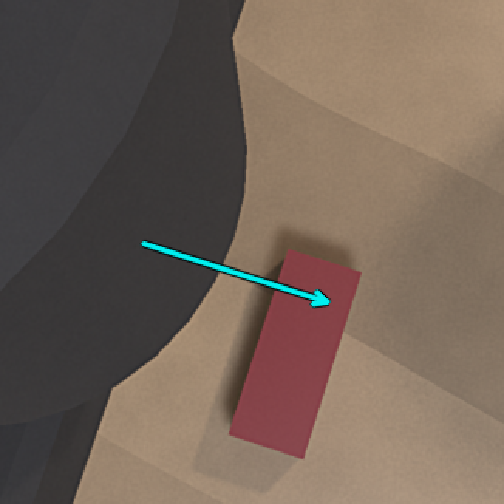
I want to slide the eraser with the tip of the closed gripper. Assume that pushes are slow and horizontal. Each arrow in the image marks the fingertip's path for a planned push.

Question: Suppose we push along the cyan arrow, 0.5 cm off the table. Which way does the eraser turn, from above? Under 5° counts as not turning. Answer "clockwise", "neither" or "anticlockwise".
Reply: clockwise
